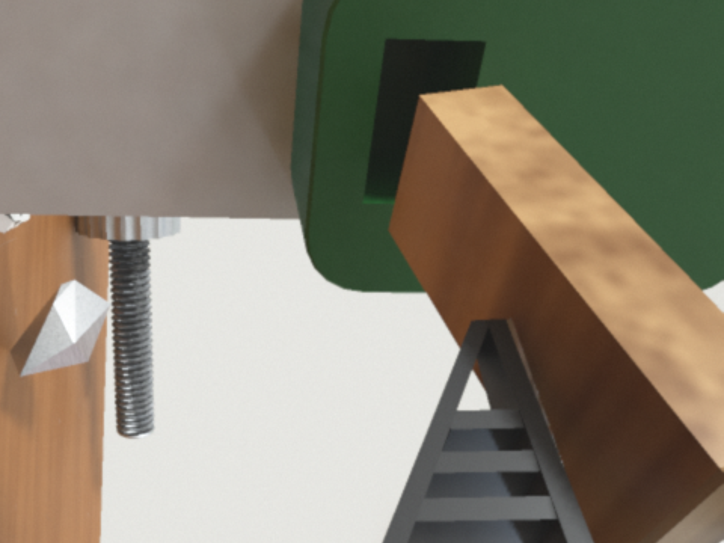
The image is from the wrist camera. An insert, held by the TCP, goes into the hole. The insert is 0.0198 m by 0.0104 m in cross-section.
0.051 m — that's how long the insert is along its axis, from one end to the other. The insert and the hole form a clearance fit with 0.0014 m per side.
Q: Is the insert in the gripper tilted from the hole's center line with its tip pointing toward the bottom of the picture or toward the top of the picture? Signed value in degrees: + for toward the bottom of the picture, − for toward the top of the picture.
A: -15
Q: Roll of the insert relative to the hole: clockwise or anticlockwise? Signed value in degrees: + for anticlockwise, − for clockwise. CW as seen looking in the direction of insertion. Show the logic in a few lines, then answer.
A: Across its tip, its midline runs from (405, 165) to (471, 155)
Matched to the hole, that would run from (405, 163) to (471, 157)
So it's rolled about 3° anticlockwise
Answer: +3
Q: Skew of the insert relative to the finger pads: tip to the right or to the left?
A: Left
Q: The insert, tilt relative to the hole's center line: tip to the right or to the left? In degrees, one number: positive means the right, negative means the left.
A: -13
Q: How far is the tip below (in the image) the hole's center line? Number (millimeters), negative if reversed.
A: +1.1
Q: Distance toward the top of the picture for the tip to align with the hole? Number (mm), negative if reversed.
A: +1.1
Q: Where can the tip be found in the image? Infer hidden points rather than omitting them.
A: (438, 160)
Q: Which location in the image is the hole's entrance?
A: (420, 127)
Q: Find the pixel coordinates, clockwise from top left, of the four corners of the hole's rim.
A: (385, 38), (486, 41), (451, 205), (362, 203)
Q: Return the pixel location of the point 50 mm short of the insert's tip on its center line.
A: (705, 516)
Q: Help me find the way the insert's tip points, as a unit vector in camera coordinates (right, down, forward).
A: [-0.25, -0.74, 0.63]
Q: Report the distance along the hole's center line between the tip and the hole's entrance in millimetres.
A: 10.0 mm
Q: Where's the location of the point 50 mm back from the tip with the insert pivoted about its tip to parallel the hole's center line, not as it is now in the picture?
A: (634, 423)
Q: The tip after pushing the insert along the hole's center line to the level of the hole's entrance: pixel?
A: (420, 135)
